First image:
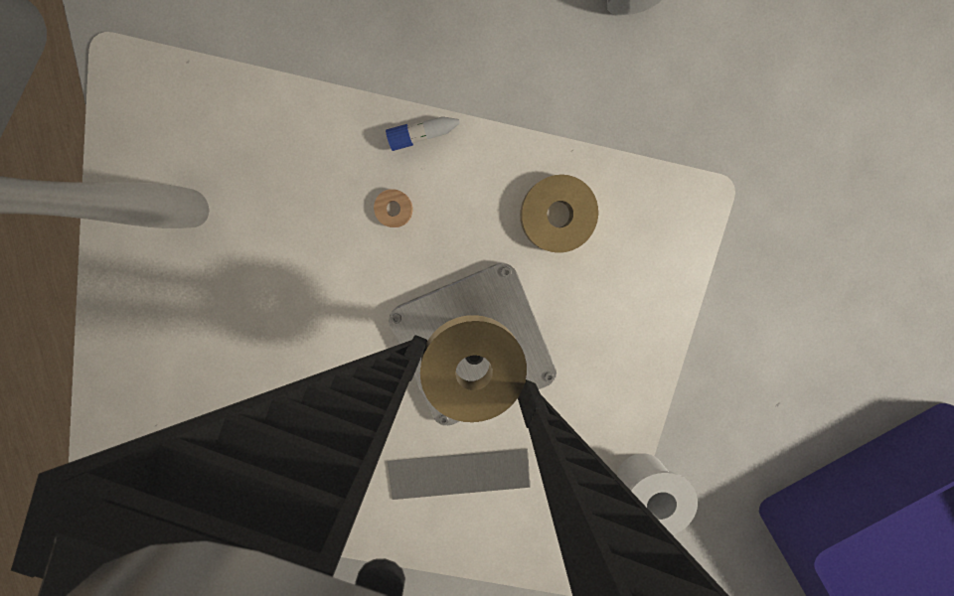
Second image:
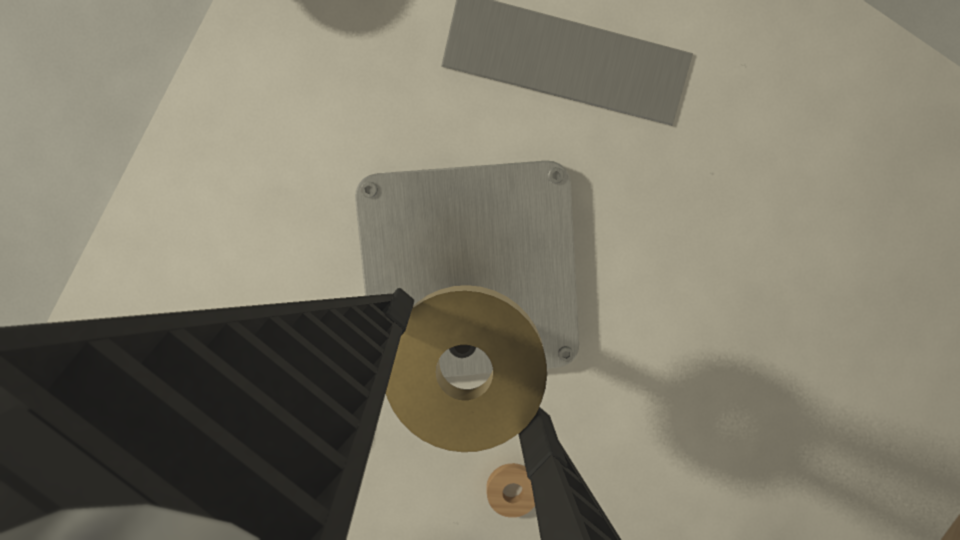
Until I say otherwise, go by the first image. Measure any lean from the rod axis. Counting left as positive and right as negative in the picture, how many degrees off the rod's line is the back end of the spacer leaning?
-5°

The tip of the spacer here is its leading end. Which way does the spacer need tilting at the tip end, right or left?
Right

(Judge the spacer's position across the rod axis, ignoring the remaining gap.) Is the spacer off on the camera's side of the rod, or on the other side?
the camera's side

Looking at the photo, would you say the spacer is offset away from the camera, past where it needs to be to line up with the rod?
No

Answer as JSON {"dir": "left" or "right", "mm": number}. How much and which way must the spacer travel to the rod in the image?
{"dir": "right", "mm": 1.2}

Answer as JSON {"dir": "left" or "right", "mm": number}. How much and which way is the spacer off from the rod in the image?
{"dir": "left", "mm": 1.2}
